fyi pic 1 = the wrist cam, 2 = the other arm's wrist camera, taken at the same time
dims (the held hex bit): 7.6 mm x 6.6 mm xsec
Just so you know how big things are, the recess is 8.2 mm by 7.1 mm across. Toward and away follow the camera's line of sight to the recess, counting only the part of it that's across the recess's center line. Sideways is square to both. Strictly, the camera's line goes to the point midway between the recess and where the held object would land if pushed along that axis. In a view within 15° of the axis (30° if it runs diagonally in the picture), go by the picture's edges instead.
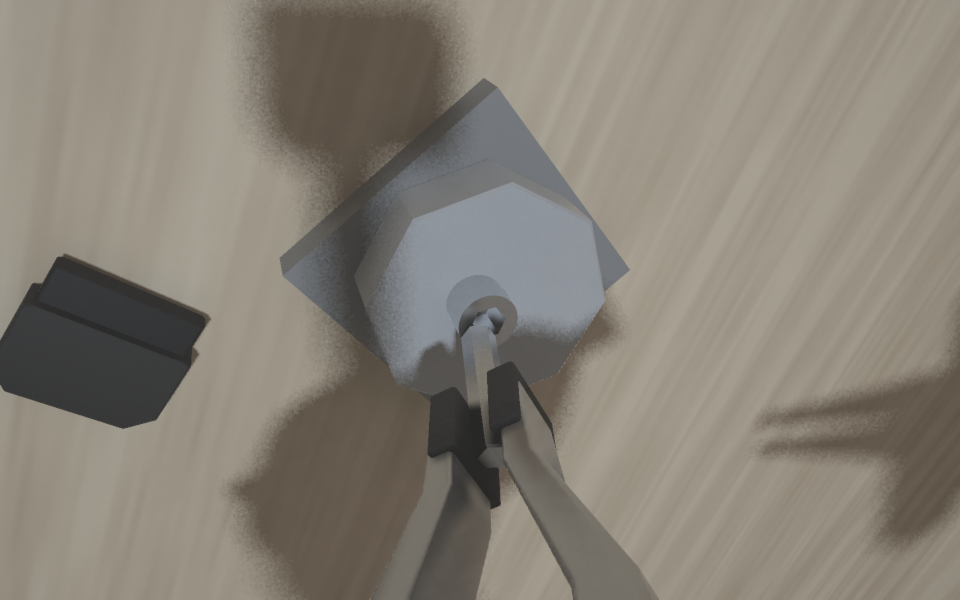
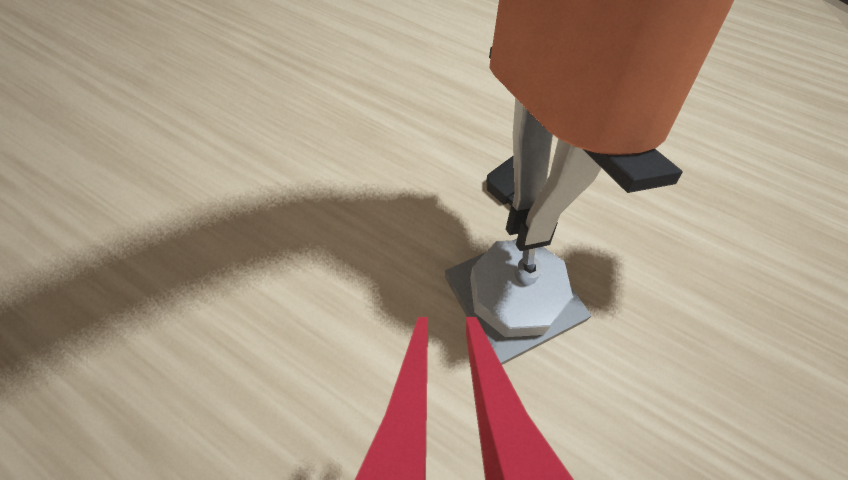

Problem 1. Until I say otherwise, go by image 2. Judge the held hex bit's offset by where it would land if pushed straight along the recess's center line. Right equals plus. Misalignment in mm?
-2.6 mm
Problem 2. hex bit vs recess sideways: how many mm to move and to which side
2.6 mm, right
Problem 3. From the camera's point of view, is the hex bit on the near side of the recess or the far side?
The far side.
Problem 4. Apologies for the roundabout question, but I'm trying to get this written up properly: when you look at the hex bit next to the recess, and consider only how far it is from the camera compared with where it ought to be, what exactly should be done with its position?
Move it closer to the camera
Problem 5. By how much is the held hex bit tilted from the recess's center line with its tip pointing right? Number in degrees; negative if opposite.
12
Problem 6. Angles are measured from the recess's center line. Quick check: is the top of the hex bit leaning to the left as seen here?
Yes.
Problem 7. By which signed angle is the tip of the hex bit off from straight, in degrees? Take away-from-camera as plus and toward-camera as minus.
-9°
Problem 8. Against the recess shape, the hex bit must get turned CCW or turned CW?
CCW
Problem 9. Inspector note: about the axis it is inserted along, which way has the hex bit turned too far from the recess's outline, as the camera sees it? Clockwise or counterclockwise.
clockwise
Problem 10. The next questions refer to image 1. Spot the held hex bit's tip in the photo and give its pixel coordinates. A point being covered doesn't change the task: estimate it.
[478, 336]
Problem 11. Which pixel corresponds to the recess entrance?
[488, 323]
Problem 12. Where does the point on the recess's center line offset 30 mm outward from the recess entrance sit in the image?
[539, 403]
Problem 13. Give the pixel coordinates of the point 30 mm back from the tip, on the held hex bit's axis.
[493, 441]
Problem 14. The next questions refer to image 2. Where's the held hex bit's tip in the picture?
[527, 260]
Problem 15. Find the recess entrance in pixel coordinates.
[529, 267]
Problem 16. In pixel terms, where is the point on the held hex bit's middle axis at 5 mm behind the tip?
[528, 255]
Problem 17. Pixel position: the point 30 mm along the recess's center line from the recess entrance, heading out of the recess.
[542, 241]
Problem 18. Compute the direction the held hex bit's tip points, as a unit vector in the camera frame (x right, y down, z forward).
[0.10, 0.67, 0.73]
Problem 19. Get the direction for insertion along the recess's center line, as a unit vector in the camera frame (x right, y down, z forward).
[-0.01, 0.48, 0.88]
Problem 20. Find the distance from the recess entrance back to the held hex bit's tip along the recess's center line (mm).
1.8 mm
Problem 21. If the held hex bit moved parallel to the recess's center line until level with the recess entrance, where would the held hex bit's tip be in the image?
[527, 262]
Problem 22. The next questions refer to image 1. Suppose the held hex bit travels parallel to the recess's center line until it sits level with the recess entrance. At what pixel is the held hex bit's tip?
[475, 331]
